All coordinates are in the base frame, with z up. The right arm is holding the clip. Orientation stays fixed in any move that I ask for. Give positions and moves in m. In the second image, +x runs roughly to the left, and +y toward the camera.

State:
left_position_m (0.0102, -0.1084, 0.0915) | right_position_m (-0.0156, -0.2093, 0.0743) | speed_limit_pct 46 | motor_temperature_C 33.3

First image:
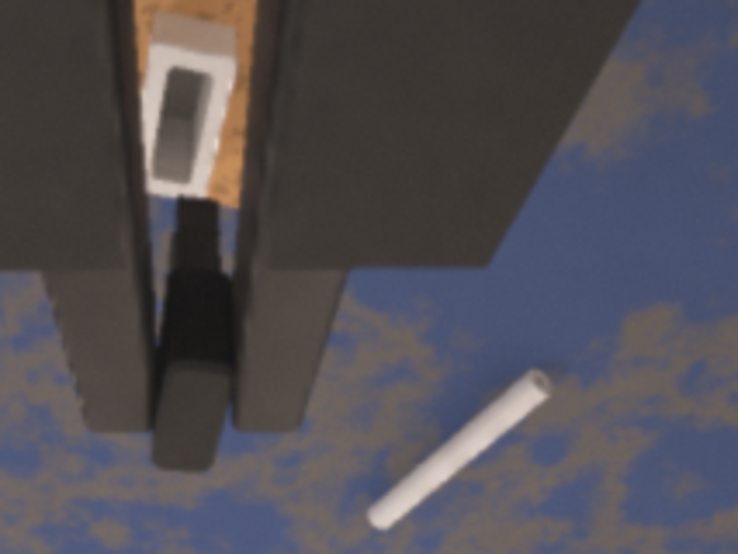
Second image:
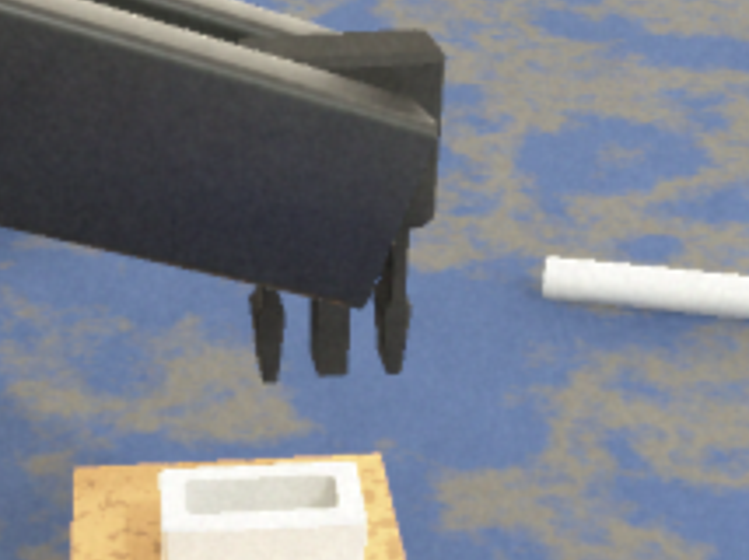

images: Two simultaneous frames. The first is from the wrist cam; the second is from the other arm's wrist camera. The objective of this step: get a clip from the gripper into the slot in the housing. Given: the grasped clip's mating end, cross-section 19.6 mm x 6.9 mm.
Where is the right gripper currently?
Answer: (-0.0156, -0.2093, 0.0743)
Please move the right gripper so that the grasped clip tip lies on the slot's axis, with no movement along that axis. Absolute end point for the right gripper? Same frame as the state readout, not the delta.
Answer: (-0.0064, -0.2056, 0.0743)
